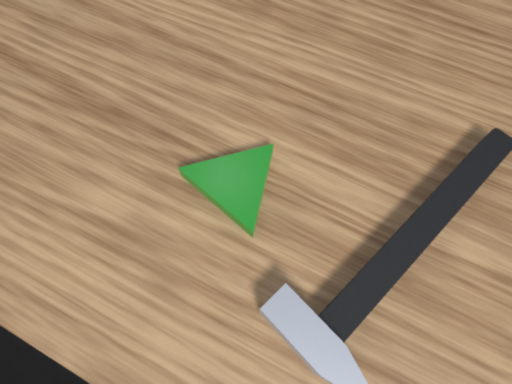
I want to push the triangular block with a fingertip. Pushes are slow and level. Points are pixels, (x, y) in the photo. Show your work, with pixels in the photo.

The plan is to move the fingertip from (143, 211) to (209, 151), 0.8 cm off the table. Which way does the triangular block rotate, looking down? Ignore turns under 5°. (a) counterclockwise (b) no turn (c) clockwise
Center of mass: (235, 183)
Looking along the push, its line passes 3.3 cm left of the center of mass.
Pushing on the left turns it clockwise.
Answer: c
